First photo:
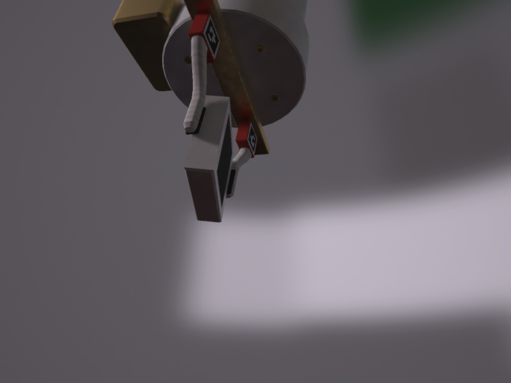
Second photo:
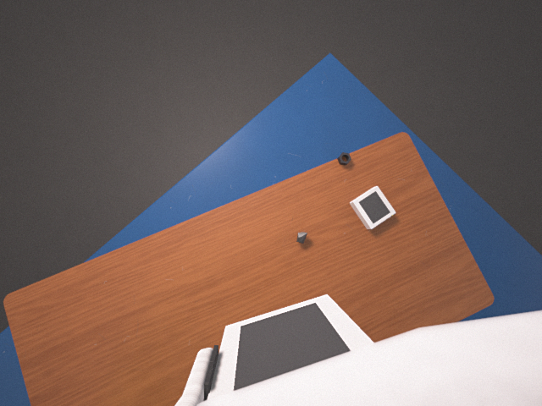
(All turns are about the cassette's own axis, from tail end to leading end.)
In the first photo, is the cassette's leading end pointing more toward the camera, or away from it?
toward

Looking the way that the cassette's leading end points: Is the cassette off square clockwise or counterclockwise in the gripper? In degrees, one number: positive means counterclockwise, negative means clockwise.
15
